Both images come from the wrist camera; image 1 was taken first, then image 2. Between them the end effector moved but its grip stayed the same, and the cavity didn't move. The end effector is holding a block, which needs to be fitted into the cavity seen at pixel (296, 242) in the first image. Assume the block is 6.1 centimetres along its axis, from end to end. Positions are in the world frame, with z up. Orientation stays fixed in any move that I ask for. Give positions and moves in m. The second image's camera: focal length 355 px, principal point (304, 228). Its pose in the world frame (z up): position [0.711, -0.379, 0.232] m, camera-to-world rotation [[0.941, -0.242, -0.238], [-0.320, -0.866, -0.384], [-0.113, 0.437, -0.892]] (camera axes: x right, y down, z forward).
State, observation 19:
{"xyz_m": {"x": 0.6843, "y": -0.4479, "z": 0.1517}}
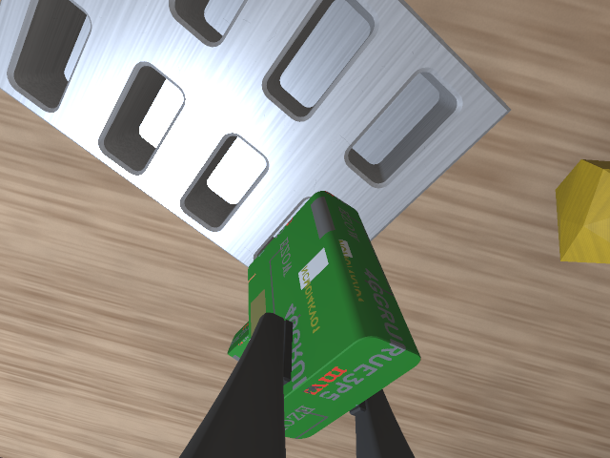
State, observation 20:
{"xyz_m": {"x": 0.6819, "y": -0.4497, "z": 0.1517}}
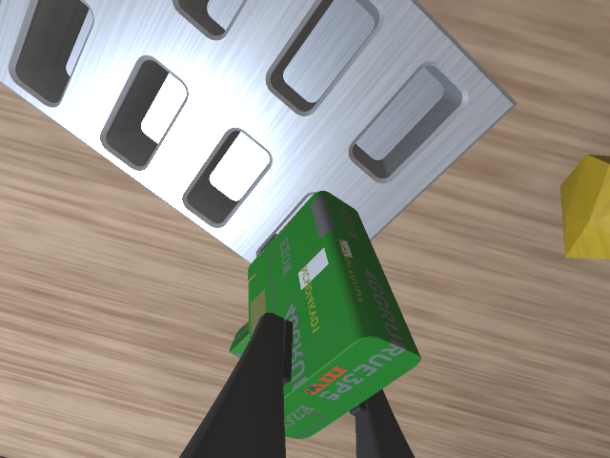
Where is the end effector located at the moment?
{"x": 0.6819, "y": -0.4497, "z": 0.1517}
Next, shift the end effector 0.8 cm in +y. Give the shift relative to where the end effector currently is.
{"x": 0.0000, "y": 0.0080, "z": 0.0000}
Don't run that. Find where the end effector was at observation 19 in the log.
{"x": 0.6843, "y": -0.4479, "z": 0.1517}
